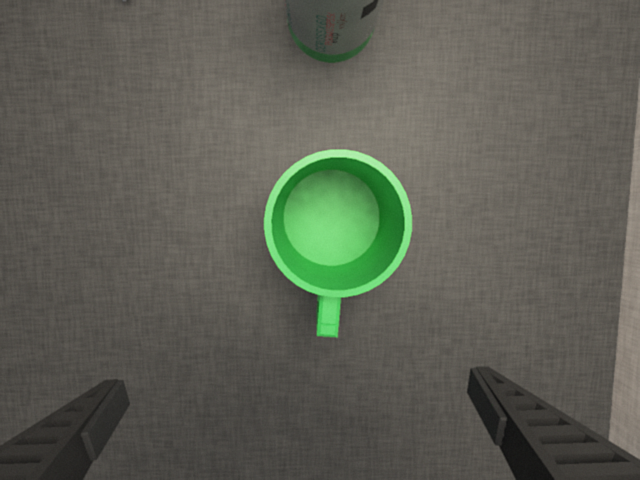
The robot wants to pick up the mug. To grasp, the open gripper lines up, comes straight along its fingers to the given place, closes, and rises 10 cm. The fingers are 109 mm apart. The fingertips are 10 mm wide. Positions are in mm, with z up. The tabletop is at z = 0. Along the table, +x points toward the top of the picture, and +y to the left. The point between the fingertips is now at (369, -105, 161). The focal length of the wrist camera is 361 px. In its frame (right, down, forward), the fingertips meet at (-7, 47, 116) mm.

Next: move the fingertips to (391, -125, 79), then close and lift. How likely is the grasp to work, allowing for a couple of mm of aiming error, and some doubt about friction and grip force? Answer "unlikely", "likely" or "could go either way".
could go either way

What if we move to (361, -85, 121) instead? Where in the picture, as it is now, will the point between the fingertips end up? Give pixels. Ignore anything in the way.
(258, 356)

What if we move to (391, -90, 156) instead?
(254, 313)

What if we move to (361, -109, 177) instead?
(311, 440)
